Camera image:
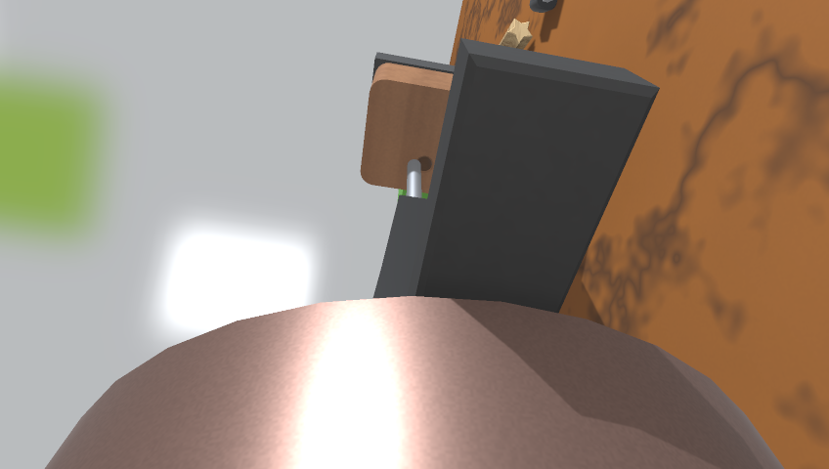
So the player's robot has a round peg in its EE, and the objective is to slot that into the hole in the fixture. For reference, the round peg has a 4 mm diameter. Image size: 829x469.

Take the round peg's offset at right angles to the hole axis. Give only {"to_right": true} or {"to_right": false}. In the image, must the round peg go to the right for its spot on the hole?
{"to_right": true}
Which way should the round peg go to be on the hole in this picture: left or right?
right
